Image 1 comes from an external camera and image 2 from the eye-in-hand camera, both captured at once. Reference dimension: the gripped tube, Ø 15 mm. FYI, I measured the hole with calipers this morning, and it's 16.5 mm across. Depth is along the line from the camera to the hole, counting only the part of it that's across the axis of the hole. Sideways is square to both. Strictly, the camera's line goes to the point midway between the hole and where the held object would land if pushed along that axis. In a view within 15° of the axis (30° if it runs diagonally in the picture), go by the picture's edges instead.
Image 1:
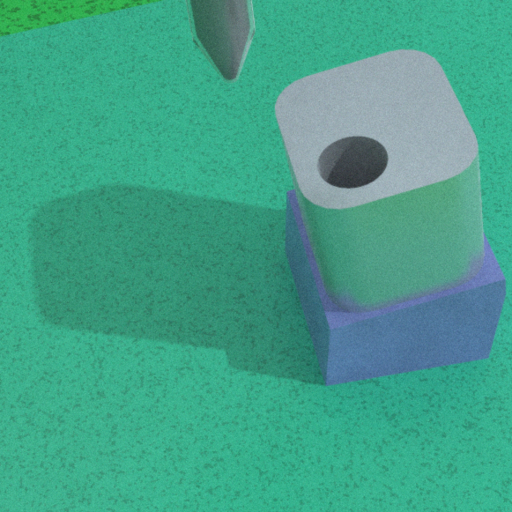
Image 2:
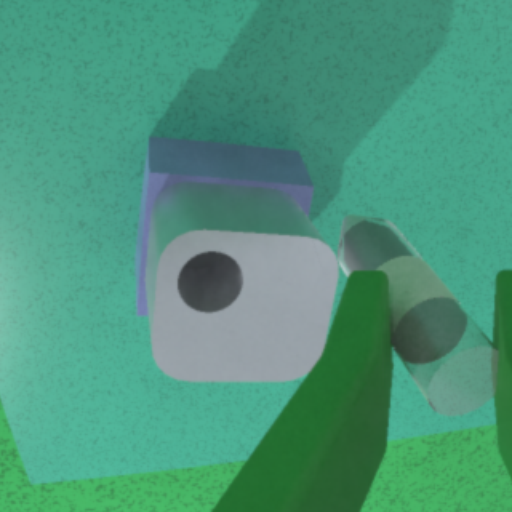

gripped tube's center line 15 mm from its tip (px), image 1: (222, 27)
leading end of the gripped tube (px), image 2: (350, 221)
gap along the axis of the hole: 9.5 mm
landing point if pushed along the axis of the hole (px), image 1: (238, 106)
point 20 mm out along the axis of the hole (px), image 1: (340, 99)
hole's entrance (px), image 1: (352, 161)
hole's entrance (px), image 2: (210, 282)
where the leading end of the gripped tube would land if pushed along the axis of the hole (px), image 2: (338, 208)
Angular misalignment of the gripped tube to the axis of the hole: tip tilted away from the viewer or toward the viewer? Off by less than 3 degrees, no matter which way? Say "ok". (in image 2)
toward
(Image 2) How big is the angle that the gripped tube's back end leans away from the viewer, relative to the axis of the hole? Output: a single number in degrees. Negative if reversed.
7
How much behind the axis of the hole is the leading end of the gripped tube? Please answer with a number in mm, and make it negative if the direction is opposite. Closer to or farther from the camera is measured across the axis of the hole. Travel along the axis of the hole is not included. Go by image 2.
-0.8
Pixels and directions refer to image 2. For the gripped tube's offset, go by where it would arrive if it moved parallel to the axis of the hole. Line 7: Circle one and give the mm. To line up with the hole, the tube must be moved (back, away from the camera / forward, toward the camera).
Back, away from the camera, 0.8 mm
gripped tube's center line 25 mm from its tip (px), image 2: (389, 275)
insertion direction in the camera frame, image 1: [0.21, 0.61, 0.76]
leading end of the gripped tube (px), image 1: (230, 78)
